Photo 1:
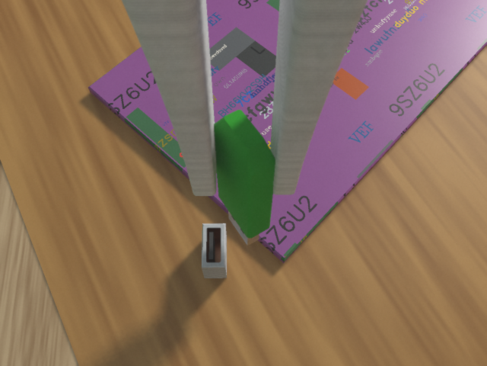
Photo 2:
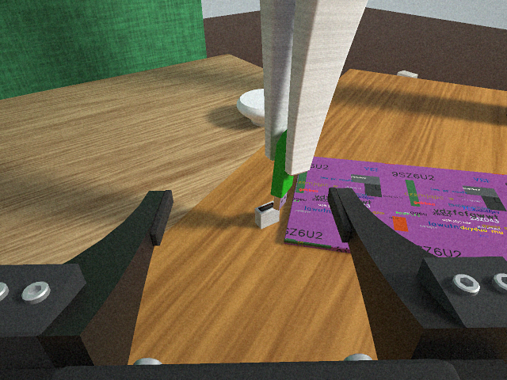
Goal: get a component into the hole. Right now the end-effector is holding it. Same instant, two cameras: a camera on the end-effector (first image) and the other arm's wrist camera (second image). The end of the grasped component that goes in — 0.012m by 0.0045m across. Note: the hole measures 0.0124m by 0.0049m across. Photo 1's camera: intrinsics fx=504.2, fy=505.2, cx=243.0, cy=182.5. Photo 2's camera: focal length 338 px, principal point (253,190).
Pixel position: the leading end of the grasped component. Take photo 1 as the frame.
(243,228)

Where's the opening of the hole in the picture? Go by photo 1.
(213,244)

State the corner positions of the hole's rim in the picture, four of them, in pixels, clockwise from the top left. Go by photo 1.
(206,227), (220,227), (220,262), (206,262)

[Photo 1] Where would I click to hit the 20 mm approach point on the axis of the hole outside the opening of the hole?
(209,223)

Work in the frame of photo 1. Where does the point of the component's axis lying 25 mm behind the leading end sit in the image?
(243,189)

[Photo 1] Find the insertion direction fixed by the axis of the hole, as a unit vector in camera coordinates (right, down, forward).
[0.00, 0.43, 0.90]

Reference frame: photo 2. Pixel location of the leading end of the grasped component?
(279,205)

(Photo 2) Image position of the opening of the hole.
(267,207)

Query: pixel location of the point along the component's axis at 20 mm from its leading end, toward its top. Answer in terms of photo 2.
(282,179)

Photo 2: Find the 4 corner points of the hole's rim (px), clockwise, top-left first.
(257,208), (272,202), (276,205), (261,212)

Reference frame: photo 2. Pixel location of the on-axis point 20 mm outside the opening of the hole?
(267,183)

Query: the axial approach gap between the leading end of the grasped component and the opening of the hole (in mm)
7.5

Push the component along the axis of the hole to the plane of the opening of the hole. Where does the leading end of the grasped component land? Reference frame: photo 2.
(279,213)

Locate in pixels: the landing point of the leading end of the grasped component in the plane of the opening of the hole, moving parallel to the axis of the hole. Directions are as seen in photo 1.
(243,236)

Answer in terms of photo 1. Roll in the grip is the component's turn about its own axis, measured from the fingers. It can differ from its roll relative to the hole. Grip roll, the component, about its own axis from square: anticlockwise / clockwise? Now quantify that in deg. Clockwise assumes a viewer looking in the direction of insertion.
31° anticlockwise

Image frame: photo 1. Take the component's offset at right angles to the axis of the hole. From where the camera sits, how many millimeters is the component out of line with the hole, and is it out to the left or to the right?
10.4 mm, to the right

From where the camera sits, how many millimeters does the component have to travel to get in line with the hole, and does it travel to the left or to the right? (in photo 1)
10.4 mm, to the left

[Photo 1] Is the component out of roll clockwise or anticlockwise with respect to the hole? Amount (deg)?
31° anticlockwise

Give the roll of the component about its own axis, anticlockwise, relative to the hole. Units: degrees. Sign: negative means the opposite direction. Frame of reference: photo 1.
+31

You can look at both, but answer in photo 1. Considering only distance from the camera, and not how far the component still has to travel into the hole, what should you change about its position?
Move it closer to the camera

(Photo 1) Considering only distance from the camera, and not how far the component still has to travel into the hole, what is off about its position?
It is too far from the camera

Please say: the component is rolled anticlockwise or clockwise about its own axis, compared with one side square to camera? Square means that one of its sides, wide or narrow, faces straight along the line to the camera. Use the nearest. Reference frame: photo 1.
Anticlockwise

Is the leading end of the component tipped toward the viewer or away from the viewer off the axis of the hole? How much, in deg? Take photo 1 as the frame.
6° toward

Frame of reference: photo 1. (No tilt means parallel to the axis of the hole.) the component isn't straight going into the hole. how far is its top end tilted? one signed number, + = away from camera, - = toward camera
+6°

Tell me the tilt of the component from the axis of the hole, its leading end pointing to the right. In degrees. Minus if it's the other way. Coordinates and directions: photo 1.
-1

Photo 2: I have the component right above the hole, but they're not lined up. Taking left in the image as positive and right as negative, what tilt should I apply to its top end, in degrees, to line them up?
5°
